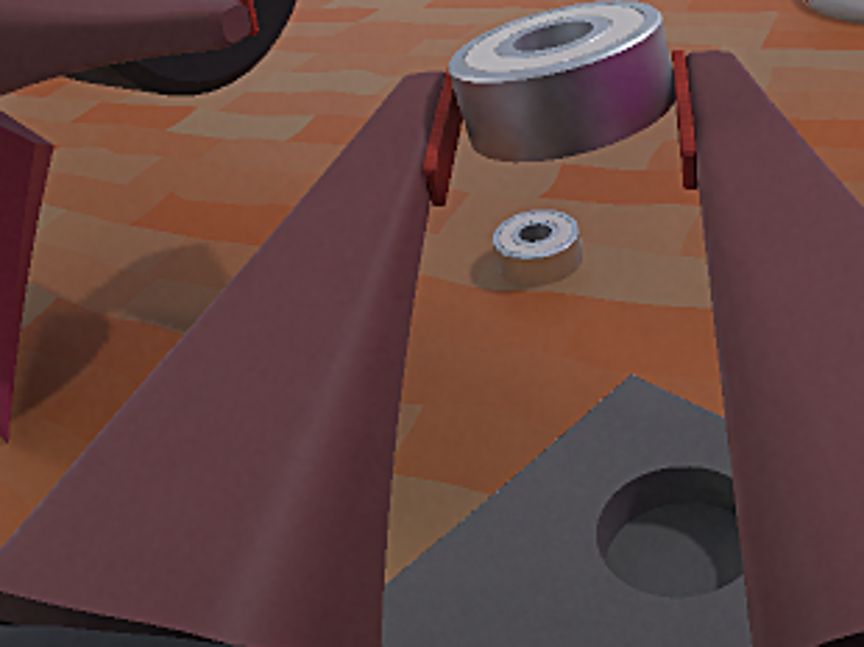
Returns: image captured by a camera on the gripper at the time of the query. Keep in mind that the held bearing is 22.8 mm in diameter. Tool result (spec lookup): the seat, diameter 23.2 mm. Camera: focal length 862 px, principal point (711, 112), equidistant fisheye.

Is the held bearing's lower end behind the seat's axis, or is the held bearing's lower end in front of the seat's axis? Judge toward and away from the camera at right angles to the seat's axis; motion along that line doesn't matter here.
Behind
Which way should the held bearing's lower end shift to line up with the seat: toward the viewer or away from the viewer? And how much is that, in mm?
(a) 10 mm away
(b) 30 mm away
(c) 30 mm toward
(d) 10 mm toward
d
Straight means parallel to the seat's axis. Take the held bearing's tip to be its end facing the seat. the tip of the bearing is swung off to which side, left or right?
right
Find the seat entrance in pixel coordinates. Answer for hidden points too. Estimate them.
(680, 528)
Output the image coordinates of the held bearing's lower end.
(572, 112)
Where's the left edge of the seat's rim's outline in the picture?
(596, 539)
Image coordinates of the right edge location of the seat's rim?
(763, 515)
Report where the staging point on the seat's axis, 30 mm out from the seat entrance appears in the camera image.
(661, 372)
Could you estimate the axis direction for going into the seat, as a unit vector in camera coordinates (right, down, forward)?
[0.05, 0.90, 0.43]
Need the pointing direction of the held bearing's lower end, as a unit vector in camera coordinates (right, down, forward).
[0.17, 0.91, 0.39]
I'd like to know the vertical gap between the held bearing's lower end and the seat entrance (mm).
59 mm
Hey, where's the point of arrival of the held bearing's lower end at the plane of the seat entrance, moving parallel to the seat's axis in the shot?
(628, 479)
